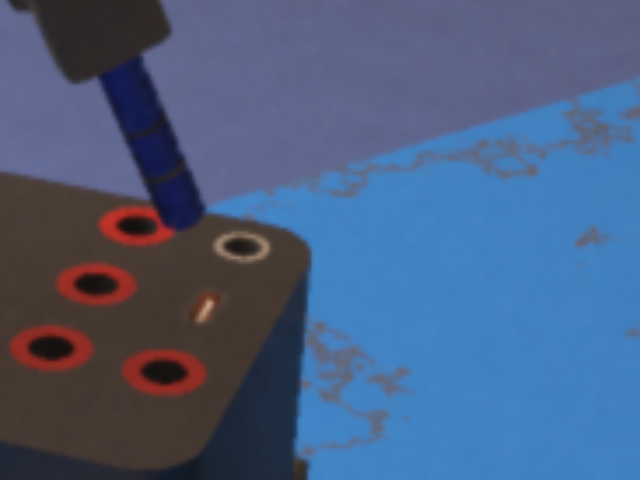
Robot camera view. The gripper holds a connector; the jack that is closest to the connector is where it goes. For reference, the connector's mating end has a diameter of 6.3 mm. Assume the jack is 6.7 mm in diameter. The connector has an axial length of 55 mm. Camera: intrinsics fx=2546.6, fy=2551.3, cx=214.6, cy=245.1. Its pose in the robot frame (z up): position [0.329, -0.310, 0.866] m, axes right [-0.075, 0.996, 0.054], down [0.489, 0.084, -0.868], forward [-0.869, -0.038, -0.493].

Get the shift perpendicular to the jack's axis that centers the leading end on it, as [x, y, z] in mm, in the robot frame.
[-3.8, -2.0, 0.0]
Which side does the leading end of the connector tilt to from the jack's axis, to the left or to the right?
Right
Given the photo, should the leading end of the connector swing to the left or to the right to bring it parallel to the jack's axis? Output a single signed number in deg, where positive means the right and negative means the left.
-21.5
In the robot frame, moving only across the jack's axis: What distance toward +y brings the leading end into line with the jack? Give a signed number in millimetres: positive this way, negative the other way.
-2.0
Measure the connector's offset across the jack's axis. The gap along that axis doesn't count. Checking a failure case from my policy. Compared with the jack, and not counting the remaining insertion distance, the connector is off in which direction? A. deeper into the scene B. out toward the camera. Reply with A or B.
B
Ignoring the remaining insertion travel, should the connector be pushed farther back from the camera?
Yes.
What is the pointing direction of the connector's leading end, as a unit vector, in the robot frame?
[-0.16, 0.36, -0.92]
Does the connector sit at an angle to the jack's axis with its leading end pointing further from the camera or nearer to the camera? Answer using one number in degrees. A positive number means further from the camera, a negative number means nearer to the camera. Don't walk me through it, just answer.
8.4
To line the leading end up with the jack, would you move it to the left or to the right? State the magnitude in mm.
Left, 1.8 mm
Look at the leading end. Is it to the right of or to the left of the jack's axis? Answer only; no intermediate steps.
Right
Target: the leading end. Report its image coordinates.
(185, 219)
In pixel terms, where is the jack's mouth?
(164, 372)
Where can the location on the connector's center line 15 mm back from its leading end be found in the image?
(147, 131)
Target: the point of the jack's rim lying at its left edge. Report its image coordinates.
(140, 370)
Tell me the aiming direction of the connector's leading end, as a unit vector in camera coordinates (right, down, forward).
[0.32, 0.75, 0.58]
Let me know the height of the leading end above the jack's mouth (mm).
26.5 mm
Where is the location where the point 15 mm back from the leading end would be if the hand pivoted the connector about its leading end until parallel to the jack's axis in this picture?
(191, 118)
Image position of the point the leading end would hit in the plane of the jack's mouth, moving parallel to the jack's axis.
(176, 388)
